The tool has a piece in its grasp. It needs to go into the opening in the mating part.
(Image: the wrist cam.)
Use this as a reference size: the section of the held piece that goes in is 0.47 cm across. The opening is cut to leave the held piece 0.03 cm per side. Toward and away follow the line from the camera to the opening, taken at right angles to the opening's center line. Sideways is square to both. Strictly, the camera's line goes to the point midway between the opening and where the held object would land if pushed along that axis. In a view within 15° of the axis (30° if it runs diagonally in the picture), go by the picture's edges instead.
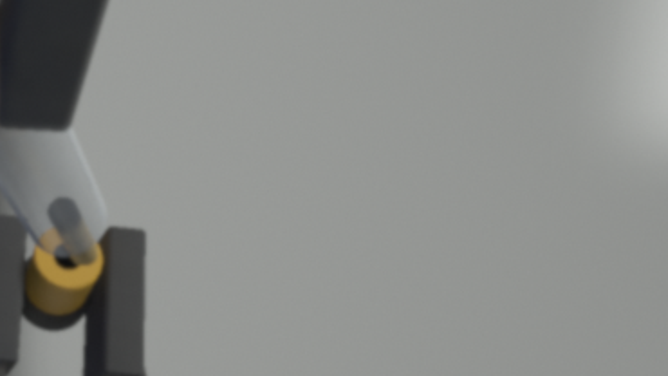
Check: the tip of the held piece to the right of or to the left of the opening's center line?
right

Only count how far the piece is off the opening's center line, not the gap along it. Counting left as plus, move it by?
2.5 mm

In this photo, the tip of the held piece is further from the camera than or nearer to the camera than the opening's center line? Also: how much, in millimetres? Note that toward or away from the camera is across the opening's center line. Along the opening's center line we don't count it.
nearer, 5.8 mm

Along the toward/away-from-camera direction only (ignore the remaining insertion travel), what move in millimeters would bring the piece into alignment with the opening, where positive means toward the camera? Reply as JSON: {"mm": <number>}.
{"mm": -5.8}

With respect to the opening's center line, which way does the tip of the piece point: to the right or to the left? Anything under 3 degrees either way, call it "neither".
right

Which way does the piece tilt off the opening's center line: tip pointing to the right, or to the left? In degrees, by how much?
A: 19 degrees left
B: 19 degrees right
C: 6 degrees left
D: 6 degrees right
B

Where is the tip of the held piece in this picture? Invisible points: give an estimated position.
(85, 253)

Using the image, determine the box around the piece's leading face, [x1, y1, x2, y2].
[71, 240, 99, 266]

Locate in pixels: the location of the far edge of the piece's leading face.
(89, 241)

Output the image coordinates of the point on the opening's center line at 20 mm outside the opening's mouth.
(85, 214)

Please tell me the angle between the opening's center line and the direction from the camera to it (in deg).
23 degrees

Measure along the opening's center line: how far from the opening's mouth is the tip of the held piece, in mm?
18.1 mm

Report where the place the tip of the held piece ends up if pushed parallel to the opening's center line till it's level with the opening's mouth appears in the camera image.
(68, 288)
